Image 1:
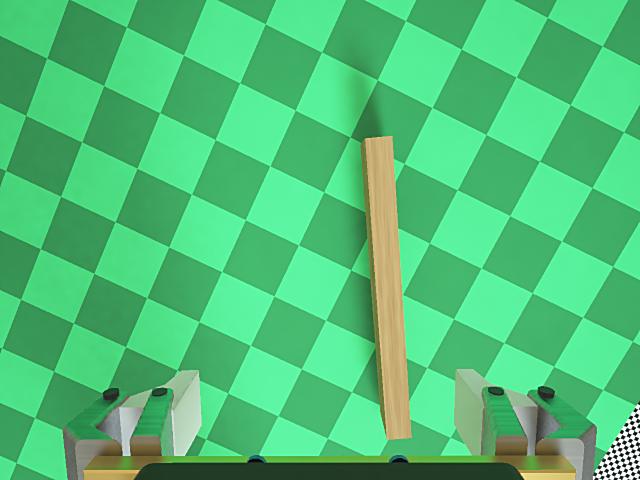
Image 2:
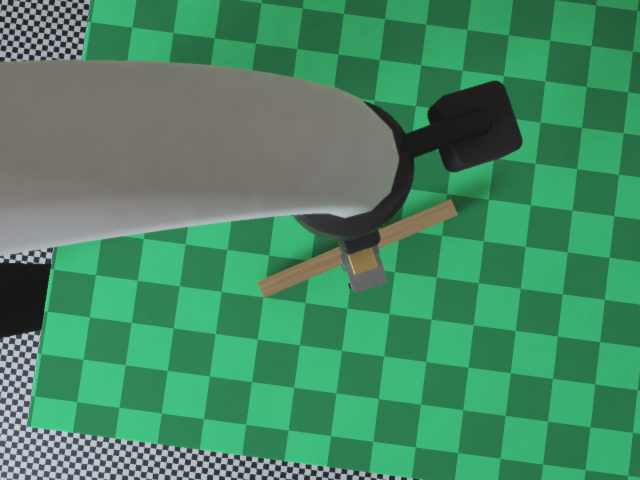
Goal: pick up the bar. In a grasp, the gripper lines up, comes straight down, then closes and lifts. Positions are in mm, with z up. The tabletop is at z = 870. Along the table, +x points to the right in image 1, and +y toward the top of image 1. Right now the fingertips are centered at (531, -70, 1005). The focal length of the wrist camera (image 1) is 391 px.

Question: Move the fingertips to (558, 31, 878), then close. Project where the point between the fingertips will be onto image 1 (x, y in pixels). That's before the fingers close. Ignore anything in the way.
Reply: (367, 149)

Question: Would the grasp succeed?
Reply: Yes.

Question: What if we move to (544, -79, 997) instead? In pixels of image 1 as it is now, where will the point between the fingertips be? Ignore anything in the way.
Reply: (360, 410)

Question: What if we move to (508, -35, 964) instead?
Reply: (277, 278)

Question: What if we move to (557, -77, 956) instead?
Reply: (379, 359)
